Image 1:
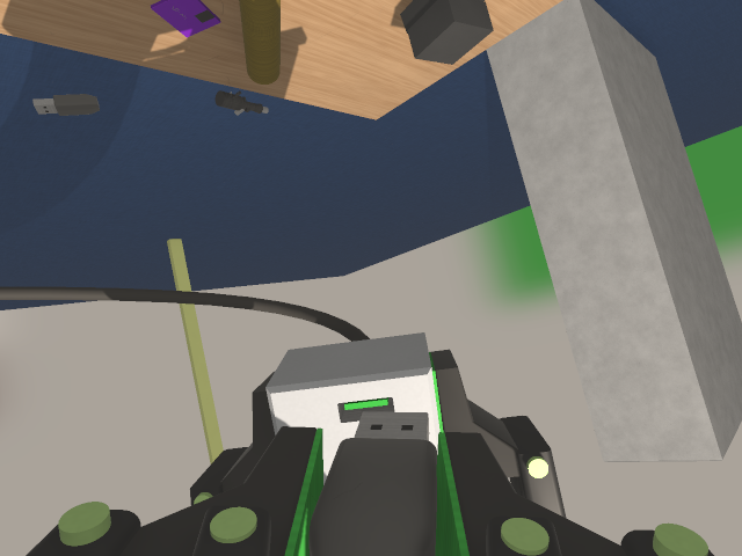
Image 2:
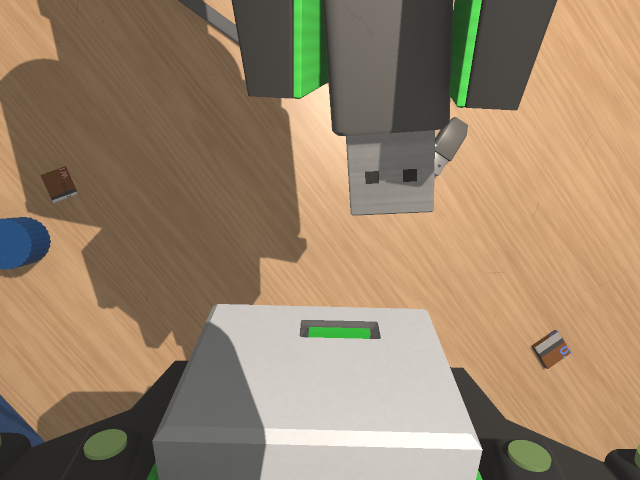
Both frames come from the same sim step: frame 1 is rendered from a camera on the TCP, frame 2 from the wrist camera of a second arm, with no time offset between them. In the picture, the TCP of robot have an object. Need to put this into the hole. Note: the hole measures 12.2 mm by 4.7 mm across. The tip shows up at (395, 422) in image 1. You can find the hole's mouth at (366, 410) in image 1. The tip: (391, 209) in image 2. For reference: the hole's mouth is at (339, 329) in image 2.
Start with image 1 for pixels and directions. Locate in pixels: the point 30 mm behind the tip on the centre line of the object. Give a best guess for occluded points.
(371, 542)
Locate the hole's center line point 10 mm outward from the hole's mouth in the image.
(363, 432)
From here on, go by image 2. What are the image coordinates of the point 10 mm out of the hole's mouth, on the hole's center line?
(342, 271)
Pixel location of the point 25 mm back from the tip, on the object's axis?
(386, 24)
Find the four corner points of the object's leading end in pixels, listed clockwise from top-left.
(351, 206), (430, 202), (434, 212), (350, 216)
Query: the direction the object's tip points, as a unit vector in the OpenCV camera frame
[0.09, 0.91, 0.40]
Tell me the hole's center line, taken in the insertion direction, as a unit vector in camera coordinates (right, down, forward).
[-0.02, 0.92, 0.39]
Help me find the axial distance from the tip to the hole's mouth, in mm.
17.9 mm
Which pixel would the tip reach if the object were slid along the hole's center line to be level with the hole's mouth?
(382, 311)
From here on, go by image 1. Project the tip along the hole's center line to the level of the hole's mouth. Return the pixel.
(395, 383)
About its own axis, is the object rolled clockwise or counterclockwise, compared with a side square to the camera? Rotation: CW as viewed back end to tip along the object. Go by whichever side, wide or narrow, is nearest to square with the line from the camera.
Counterclockwise
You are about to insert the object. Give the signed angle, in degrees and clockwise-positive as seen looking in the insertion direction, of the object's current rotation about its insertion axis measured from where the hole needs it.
+5°
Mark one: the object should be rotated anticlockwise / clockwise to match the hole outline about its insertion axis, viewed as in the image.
anticlockwise
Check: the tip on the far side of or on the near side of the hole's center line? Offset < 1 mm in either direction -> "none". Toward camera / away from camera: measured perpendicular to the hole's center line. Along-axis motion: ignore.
Near side
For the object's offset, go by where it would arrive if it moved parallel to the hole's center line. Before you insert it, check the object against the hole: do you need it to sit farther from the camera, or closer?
Farther
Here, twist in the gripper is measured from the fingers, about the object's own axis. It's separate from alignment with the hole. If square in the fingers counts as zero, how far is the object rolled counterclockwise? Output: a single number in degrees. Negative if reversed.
5
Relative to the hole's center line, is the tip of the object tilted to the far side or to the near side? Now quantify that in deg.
Near side, 2 degrees
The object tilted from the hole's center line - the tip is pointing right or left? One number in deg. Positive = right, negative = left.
6
